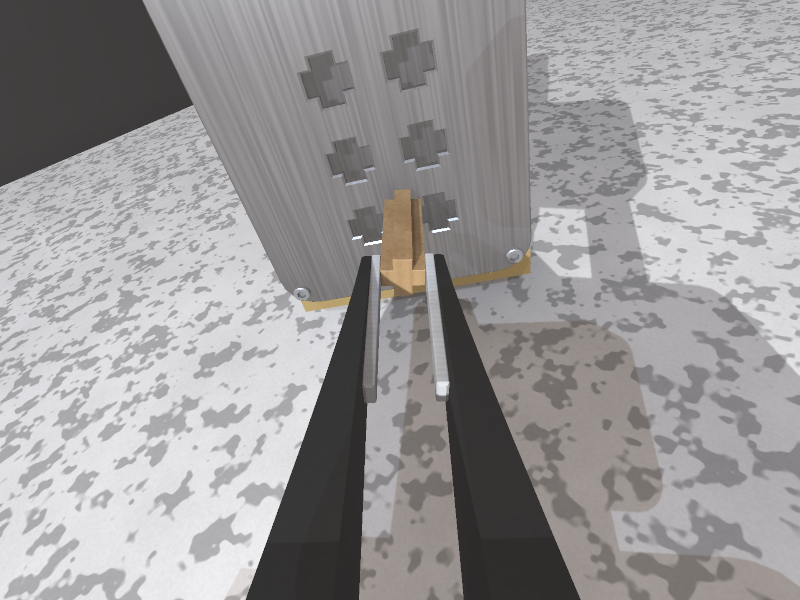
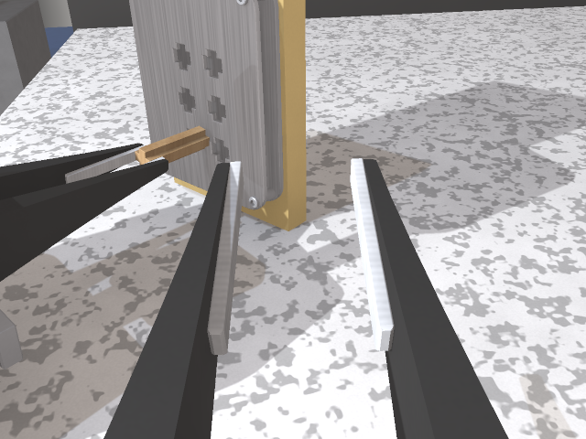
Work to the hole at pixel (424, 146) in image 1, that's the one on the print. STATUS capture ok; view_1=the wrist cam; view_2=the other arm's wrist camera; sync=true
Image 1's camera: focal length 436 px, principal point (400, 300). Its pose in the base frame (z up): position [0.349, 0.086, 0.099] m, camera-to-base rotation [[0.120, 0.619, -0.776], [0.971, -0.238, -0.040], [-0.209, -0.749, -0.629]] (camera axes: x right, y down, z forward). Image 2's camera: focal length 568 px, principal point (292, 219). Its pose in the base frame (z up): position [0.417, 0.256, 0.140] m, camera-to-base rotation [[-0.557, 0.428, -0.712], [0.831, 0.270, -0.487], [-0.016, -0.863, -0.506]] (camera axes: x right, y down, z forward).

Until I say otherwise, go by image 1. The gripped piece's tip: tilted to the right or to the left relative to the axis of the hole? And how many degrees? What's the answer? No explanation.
1 degree right

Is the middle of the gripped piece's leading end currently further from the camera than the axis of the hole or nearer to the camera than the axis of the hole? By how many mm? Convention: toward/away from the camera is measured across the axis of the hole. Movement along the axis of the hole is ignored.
15.1 mm further

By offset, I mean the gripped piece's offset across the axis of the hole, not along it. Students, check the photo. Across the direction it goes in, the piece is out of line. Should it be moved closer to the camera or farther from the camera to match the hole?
Closer

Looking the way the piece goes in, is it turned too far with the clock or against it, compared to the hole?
With it

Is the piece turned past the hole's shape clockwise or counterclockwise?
clockwise

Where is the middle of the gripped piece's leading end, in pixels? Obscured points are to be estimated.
(402, 205)

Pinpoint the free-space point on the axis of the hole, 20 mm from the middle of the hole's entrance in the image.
(429, 180)

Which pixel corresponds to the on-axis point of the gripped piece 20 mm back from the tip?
(402, 246)

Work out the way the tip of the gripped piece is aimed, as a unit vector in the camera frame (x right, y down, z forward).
[0.00, -0.64, 0.77]

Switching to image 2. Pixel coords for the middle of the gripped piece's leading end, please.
(202, 137)

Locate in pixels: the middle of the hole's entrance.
(215, 109)

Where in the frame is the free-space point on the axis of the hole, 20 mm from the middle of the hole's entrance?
(179, 122)

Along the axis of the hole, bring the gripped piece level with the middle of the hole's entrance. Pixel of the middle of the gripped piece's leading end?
(205, 135)

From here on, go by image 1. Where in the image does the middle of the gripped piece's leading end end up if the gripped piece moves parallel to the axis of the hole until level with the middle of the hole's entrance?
(402, 202)

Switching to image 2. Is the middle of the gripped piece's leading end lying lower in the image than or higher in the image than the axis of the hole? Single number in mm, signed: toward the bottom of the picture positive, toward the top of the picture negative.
9.0

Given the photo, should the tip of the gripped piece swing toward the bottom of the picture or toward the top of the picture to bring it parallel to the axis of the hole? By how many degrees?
0 degrees
